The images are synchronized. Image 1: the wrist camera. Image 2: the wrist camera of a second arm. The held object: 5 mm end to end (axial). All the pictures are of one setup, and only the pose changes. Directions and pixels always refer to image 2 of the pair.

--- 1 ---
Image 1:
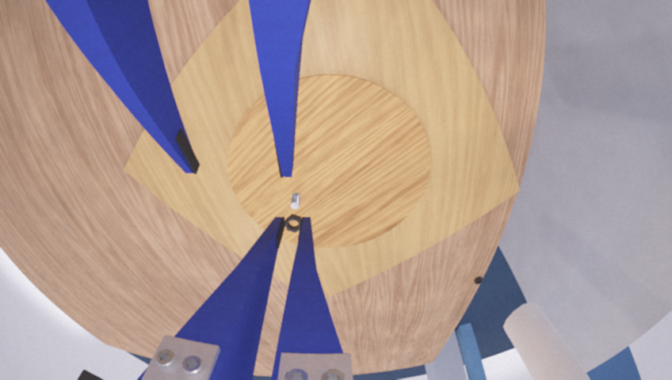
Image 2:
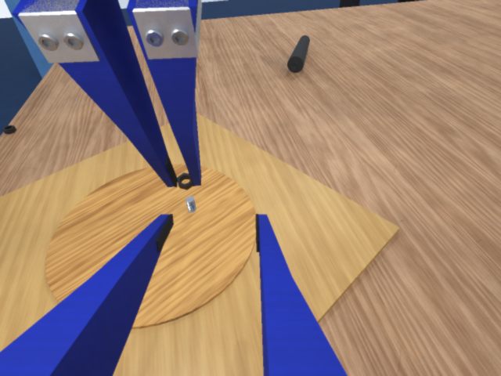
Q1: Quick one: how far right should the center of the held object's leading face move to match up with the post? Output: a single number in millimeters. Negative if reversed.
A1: 0.0
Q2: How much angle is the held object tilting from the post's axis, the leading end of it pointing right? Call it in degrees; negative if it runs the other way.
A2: 4
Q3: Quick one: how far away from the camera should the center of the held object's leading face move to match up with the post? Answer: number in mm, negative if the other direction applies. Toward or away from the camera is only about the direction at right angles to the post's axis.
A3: -1.9
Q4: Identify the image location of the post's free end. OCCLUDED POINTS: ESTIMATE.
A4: [189, 198]
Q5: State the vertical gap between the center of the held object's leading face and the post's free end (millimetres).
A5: 12.6 mm

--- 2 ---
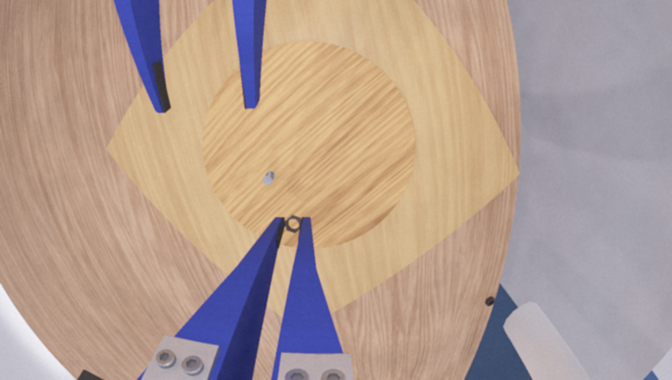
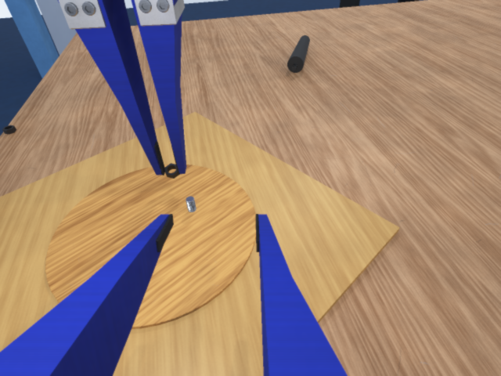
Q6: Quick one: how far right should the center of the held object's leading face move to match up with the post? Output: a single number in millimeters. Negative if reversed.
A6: 7.1
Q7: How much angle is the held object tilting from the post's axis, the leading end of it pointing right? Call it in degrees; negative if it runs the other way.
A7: 5
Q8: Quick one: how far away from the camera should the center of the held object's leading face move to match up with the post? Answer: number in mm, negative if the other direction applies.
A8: -30.6
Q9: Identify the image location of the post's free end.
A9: [189, 198]
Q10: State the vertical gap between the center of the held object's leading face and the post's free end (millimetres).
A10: 1.8 mm

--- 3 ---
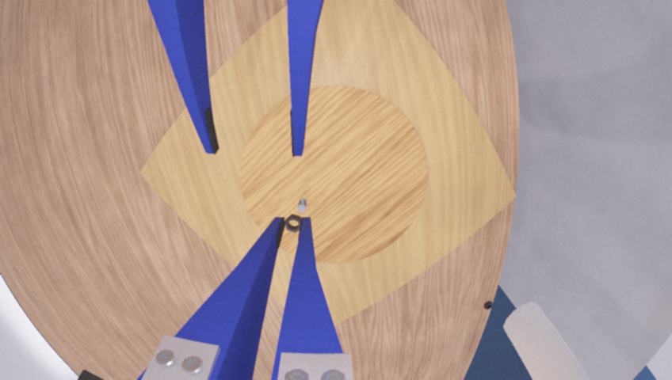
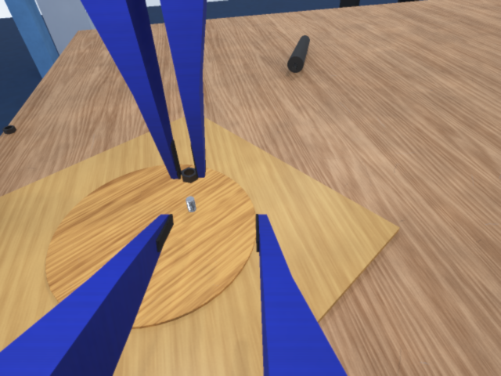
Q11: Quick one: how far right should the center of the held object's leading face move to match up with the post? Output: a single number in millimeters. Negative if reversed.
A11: -3.1
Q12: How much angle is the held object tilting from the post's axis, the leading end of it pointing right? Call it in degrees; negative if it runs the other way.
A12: -1
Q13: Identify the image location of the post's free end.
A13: [189, 198]
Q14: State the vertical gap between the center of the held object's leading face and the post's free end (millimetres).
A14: 18.3 mm

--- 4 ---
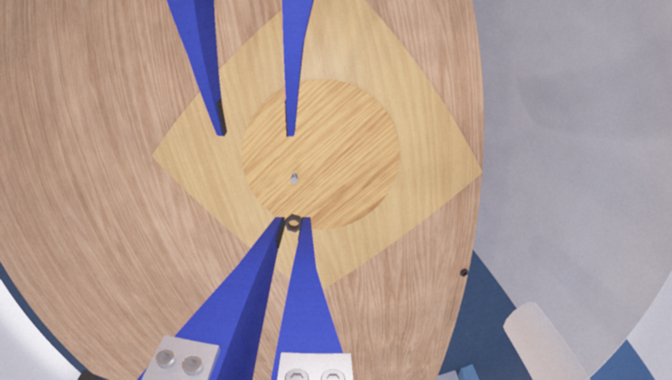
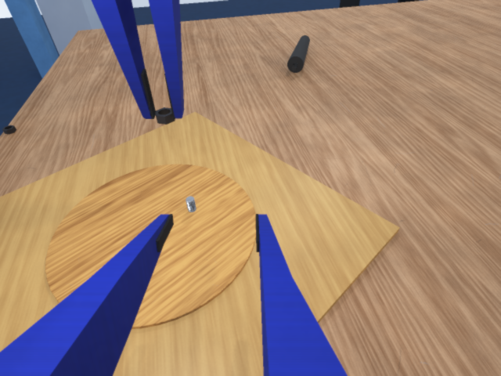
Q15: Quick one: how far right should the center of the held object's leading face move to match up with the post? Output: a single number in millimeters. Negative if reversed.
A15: 3.1
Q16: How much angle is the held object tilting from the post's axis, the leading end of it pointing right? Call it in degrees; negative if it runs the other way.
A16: 0
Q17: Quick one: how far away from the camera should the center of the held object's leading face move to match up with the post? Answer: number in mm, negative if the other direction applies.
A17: -3.7
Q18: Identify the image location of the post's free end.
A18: [189, 198]
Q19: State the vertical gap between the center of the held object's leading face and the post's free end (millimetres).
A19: 60.0 mm

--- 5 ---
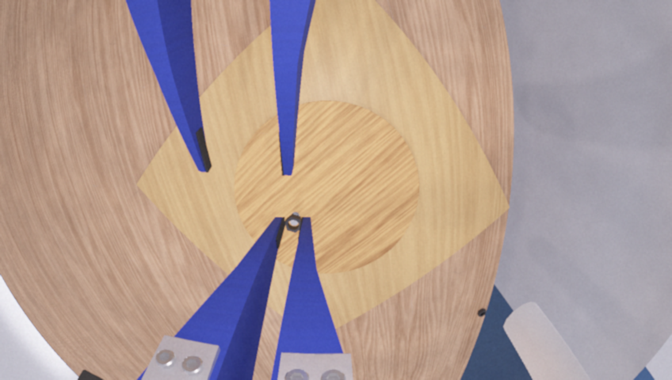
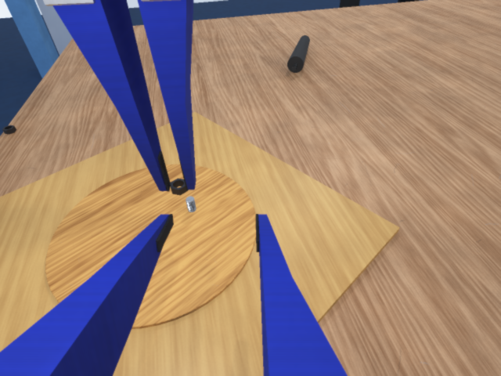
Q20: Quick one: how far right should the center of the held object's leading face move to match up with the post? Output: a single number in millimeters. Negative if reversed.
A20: 4.9
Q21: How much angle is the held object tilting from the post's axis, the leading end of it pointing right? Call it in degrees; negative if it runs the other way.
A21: 0
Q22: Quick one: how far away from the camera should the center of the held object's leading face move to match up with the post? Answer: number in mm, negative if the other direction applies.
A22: 8.8
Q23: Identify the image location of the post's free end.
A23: [189, 198]
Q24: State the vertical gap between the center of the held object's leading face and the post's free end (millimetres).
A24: 17.6 mm

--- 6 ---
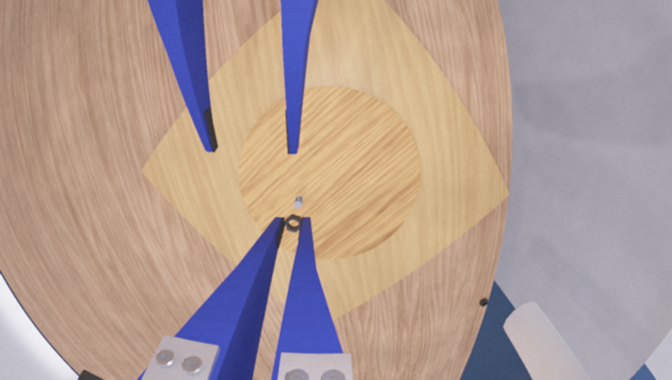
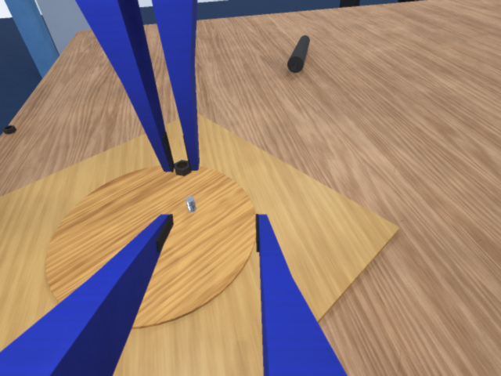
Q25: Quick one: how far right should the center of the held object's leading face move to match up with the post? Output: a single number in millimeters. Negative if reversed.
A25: 0.0
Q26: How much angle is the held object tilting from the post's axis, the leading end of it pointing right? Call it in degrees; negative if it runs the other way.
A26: 0
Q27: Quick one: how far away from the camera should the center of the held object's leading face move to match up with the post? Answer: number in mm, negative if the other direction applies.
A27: 0.0
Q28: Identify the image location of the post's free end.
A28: [189, 198]
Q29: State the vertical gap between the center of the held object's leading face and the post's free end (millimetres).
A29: 24.6 mm
